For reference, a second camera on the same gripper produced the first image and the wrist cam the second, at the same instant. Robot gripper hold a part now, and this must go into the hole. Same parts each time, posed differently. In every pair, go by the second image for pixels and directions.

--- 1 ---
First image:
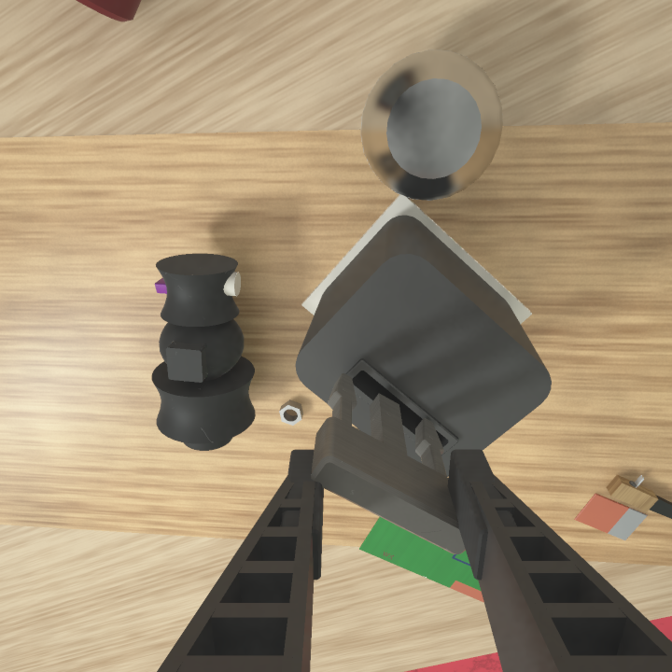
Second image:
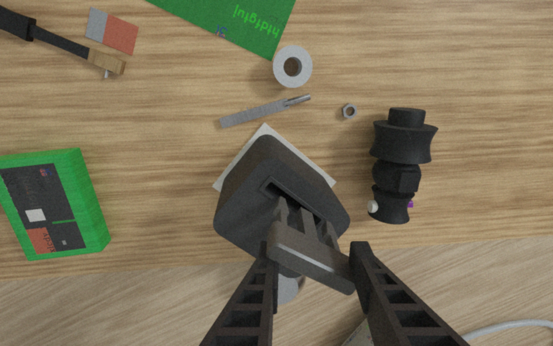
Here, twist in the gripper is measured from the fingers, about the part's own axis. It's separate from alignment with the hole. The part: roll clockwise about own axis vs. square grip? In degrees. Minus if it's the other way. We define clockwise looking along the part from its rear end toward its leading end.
30.9
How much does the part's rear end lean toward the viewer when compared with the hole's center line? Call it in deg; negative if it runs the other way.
-0.2
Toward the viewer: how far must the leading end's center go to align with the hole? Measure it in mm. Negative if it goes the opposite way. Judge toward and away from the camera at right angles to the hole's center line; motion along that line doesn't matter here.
5.3
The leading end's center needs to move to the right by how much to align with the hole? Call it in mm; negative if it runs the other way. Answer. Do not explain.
-3.8
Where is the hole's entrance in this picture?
(293, 205)
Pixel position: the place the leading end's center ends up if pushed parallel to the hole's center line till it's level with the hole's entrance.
(302, 211)
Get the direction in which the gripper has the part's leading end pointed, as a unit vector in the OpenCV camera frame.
[-0.03, -0.37, 0.93]

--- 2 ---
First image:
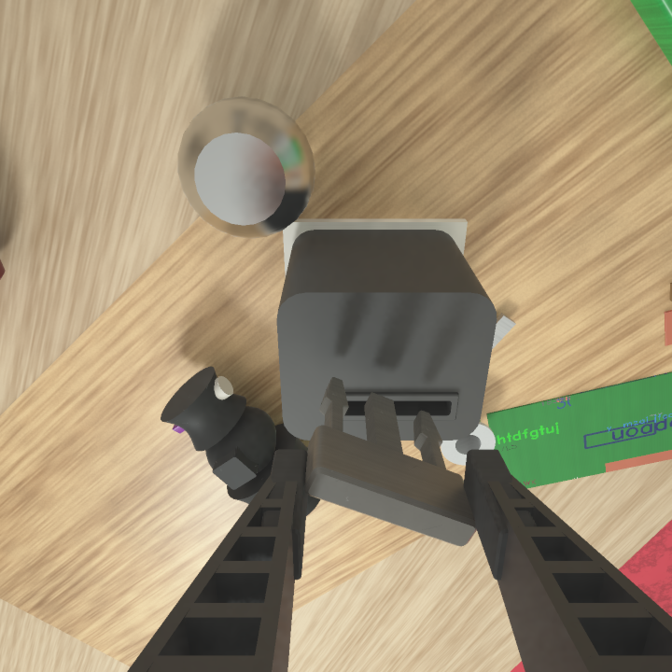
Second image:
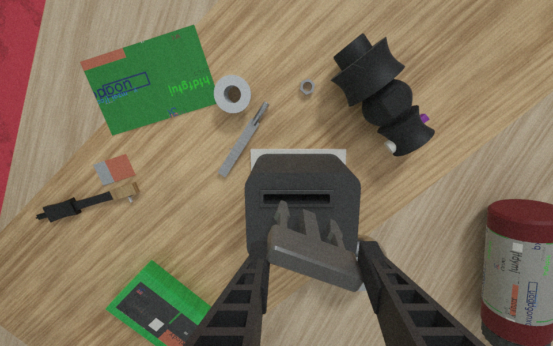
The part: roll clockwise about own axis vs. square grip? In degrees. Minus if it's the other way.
23.0
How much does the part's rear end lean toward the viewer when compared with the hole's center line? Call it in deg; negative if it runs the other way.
-5.8
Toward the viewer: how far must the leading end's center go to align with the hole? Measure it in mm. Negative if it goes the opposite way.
7.6
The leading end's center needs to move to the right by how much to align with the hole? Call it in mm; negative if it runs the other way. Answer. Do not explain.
-4.3
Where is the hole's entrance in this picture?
(296, 199)
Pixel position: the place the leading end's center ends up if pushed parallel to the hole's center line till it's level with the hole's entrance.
(306, 210)
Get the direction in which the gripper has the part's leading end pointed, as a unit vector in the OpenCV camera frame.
[-0.01, -0.35, 0.94]

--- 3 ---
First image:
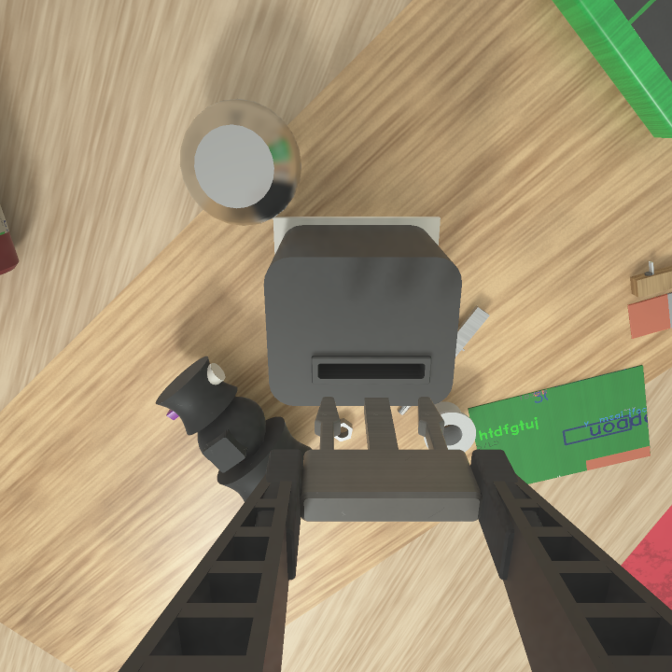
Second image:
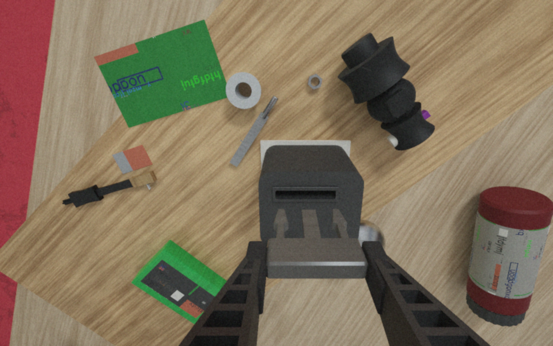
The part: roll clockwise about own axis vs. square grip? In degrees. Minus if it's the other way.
0.0
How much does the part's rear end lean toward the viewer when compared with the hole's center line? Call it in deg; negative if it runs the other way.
0.0
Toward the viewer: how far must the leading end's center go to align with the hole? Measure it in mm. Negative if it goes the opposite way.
0.0
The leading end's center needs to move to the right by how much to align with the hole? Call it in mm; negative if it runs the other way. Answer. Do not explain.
0.0
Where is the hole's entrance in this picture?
(305, 194)
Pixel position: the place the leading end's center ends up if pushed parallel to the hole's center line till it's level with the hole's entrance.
(305, 194)
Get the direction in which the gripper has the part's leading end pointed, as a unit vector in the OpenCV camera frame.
[0.00, -0.37, 0.93]

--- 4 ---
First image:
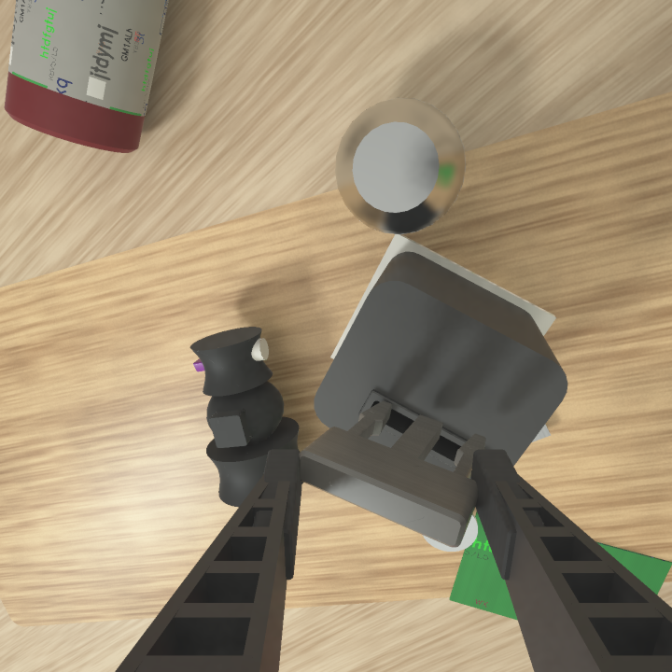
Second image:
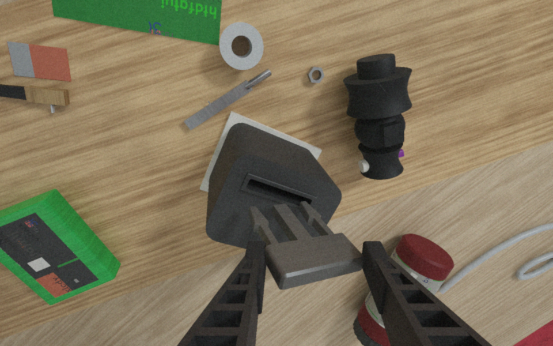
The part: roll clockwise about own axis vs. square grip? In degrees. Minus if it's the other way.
11.4
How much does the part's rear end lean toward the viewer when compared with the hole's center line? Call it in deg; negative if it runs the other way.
-8.8
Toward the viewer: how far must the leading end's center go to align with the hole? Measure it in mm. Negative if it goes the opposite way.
4.9
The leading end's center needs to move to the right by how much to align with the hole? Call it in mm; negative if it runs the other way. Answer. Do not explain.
3.5
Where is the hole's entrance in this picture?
(280, 194)
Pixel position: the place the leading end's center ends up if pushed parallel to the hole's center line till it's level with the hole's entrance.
(276, 203)
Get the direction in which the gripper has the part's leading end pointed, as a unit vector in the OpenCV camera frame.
[-0.42, -0.47, 0.77]

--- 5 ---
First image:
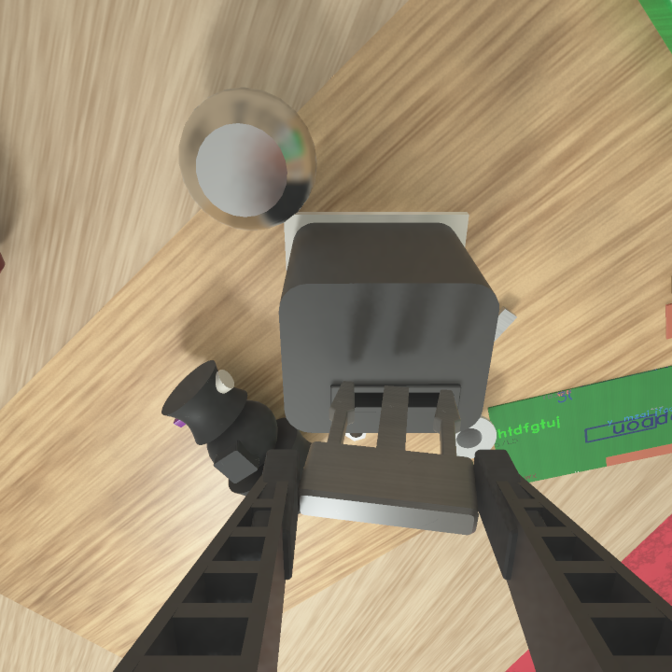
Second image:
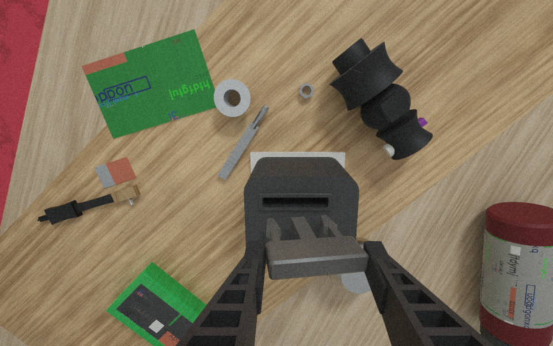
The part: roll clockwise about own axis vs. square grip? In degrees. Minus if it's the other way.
0.0
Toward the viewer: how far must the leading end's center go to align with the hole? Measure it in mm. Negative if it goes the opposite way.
8.2
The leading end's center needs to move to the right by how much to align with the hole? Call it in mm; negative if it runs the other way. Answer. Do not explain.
-0.1
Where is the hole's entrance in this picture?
(295, 202)
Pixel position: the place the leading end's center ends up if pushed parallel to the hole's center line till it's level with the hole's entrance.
(296, 215)
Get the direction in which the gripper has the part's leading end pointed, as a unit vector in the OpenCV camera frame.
[-0.15, -0.24, 0.96]

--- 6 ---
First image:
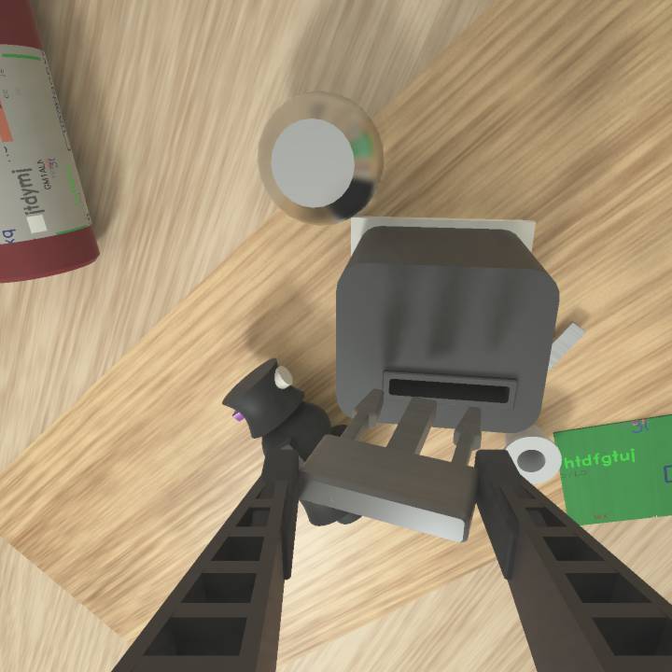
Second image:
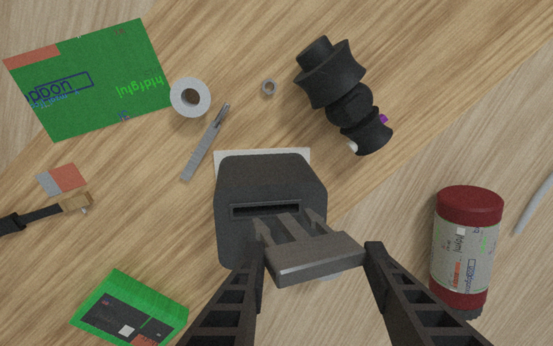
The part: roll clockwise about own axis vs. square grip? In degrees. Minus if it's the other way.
-0.4
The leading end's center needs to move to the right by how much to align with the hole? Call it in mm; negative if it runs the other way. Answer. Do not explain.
-7.3
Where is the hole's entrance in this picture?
(266, 210)
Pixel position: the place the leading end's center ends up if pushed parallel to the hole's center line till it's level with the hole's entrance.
(279, 208)
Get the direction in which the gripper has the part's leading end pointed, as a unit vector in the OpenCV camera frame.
[-0.37, -0.32, 0.87]
